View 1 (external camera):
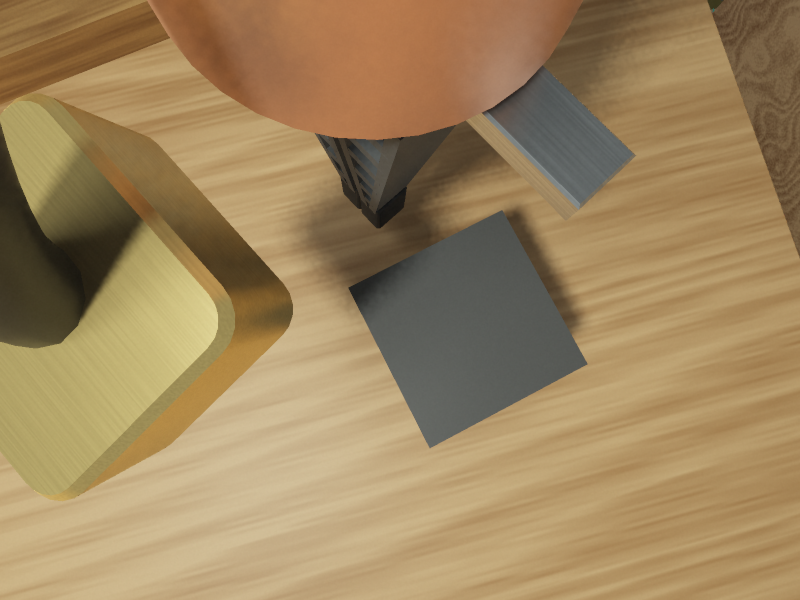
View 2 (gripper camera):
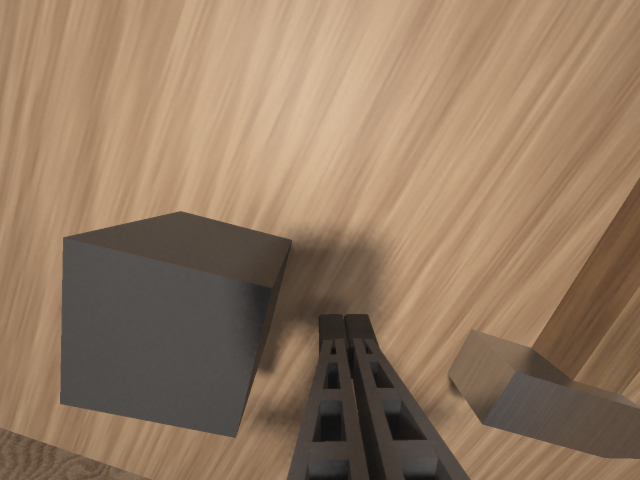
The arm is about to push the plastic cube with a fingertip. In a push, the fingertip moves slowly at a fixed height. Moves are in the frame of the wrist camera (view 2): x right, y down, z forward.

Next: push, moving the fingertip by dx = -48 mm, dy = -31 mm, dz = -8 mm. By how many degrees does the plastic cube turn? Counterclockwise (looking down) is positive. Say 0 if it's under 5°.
39
